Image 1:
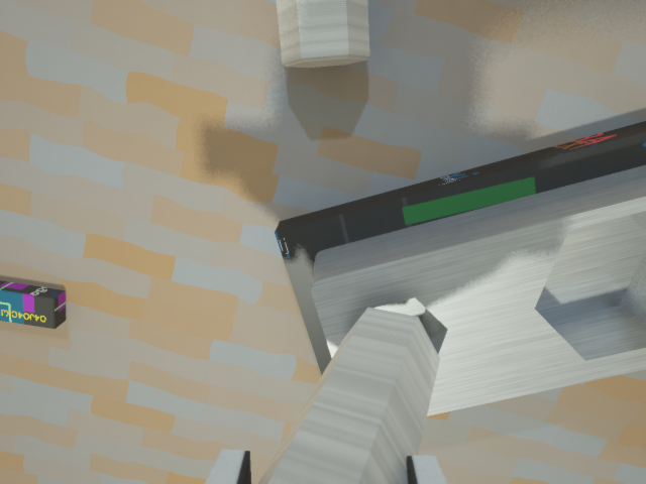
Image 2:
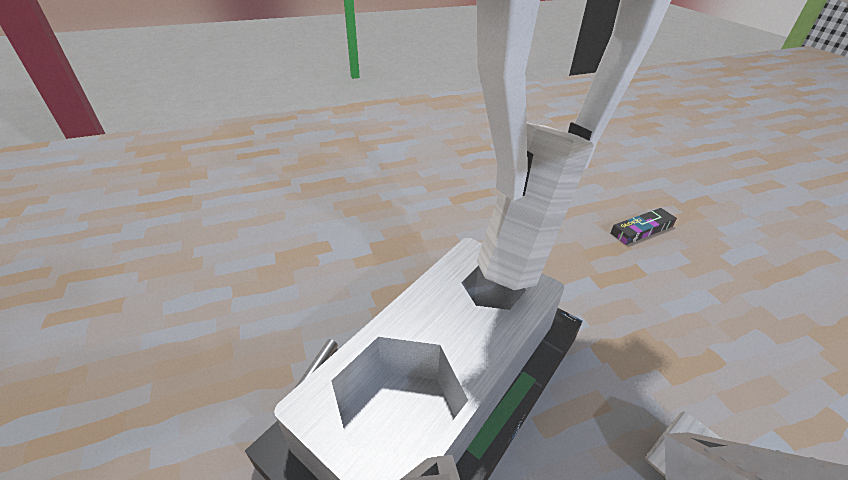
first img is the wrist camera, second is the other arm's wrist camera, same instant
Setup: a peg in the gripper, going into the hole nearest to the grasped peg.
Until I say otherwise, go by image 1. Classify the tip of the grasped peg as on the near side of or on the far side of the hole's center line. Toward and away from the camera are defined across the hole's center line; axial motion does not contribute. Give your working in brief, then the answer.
Image 1: tip at (391, 346), hole at (400, 340)
Image 2: tip at (505, 274), hole at (493, 286)
Let g be the gap along the axis, d the offset away from image 1's camera, and s the offset to the right in image 1
s ≈ -3.9 mm
In image 1 it looks 1.2 mm out along the axis: 0.52 g + 0.86 d + 0.02 s = 1.2
In image 2 it looks 5.4 mm across the axis (right is positive): -0.91 d - 0.41 s = 5.4
Solving: g = 9.4 mm, d = -4.2 mm
=> near side

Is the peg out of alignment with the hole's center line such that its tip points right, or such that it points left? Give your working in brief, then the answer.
Tip at (391, 346)
50 mm back along its center line: (348, 449)
If it were straight, that would be at (414, 445)
The difference has a component of 65.7 px left
At about 3.69 px/mm, that's 65.7 / 3.69 = 17.8 mm
Its tail end leans asin(17.8 / 50) = 21° that way, so its tip points right
=> right

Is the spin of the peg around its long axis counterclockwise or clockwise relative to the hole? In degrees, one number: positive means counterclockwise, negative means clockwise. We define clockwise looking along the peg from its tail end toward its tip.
-17

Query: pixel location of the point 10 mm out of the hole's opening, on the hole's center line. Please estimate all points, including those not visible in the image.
(404, 354)

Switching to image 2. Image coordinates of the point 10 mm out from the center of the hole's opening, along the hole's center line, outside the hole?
(495, 274)

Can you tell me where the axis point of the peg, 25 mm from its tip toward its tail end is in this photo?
(519, 235)

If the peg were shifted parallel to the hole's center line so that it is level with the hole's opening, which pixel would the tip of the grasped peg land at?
(503, 285)

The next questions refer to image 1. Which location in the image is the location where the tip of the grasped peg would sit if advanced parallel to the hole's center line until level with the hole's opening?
(388, 333)
